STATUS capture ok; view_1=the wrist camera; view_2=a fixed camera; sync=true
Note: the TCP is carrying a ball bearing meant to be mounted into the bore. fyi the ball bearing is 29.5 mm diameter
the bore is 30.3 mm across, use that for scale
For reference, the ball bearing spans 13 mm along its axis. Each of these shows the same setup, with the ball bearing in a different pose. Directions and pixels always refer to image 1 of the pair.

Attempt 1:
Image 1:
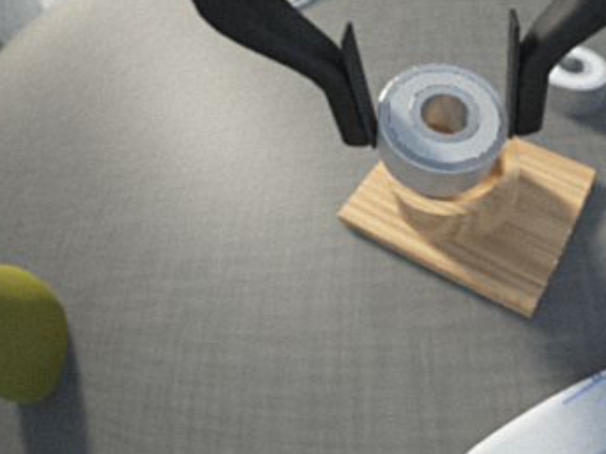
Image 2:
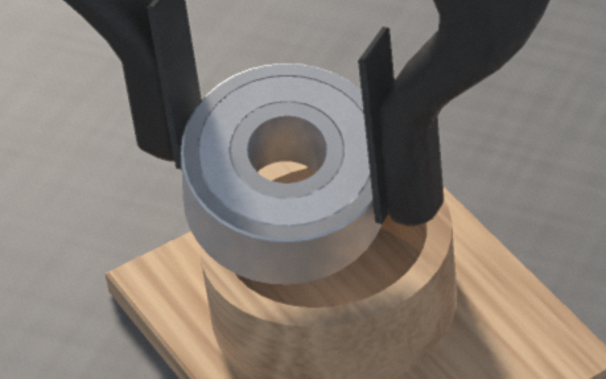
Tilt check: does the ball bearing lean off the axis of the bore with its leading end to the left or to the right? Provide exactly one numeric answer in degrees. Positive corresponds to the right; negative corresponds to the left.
-12
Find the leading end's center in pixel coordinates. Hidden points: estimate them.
(437, 142)
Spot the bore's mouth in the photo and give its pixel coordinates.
(452, 156)

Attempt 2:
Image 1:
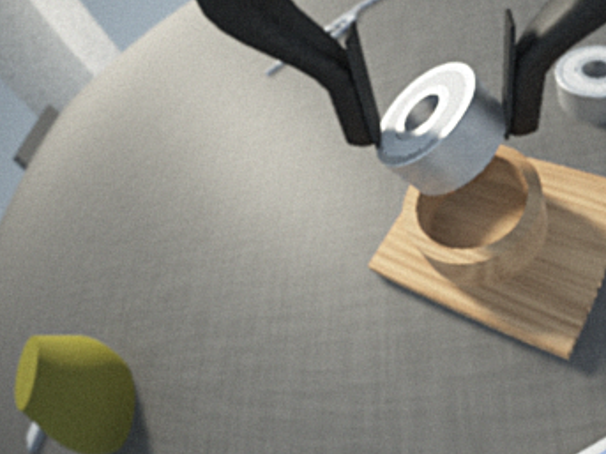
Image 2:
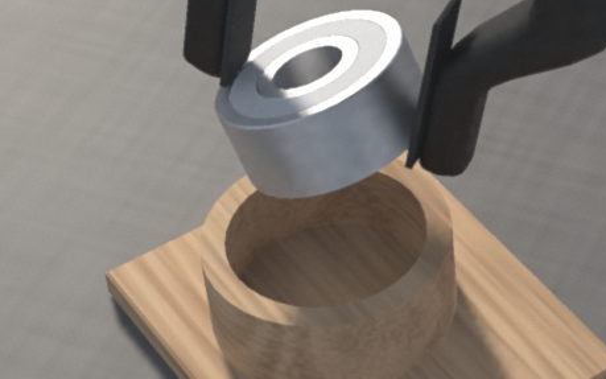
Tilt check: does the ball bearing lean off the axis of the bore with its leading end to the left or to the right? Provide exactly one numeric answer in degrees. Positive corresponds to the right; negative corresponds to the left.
19
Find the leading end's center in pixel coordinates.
(455, 142)
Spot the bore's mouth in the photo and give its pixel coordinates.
(470, 197)

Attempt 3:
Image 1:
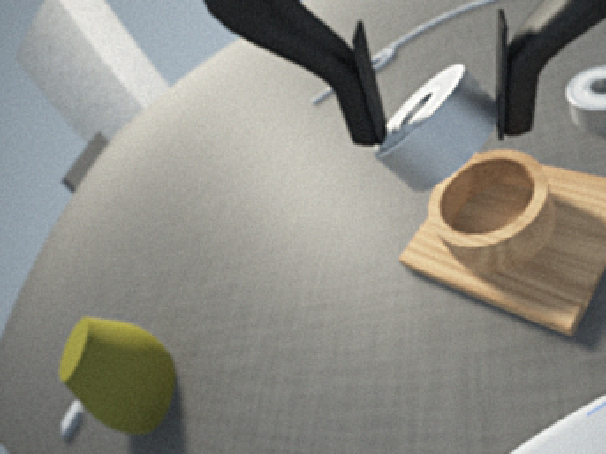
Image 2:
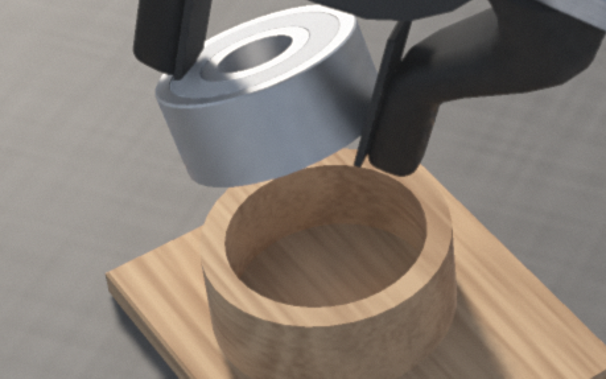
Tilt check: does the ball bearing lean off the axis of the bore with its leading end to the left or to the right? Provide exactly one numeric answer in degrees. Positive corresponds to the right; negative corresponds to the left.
18
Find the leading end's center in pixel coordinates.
(453, 144)
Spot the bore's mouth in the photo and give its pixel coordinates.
(485, 193)

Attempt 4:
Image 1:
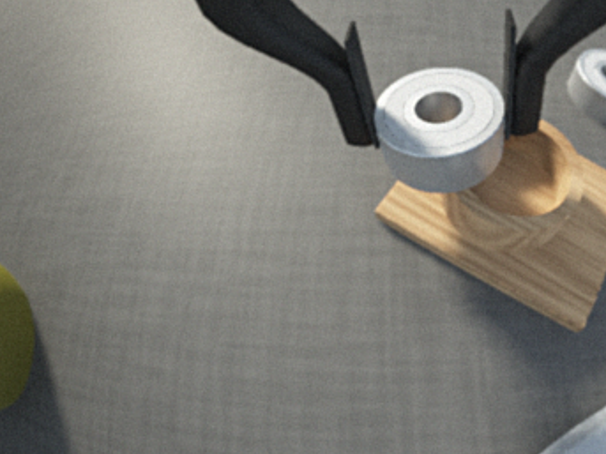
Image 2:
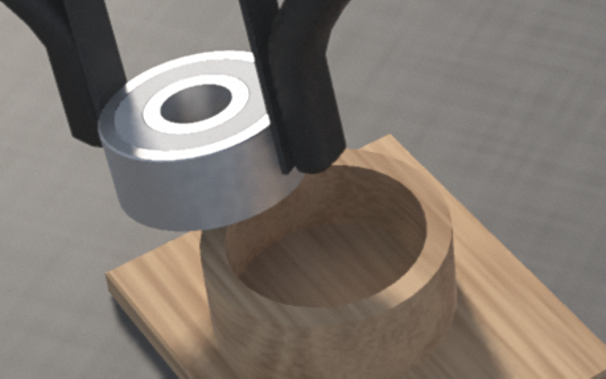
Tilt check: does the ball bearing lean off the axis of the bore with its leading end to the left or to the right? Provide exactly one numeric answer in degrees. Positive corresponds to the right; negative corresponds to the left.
11
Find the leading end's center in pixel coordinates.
(442, 144)
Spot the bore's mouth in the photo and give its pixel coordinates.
(516, 164)

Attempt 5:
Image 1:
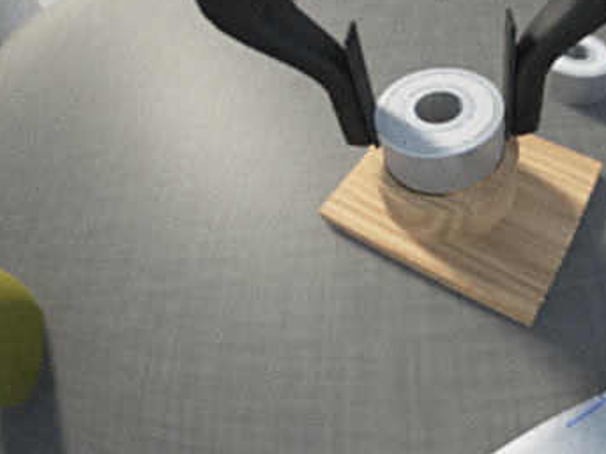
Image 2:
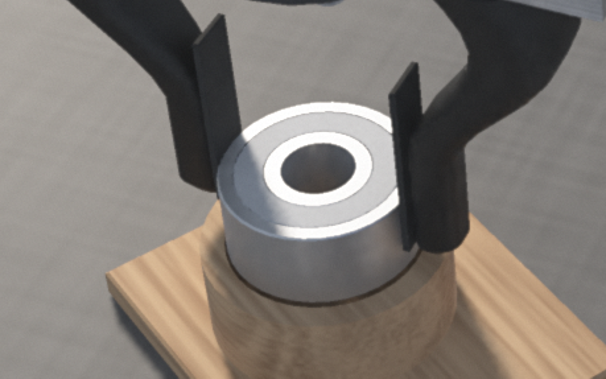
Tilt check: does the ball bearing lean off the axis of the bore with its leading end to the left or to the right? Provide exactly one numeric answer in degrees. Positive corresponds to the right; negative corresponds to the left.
0
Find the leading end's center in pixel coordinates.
(442, 144)
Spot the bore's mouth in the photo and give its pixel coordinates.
(443, 146)
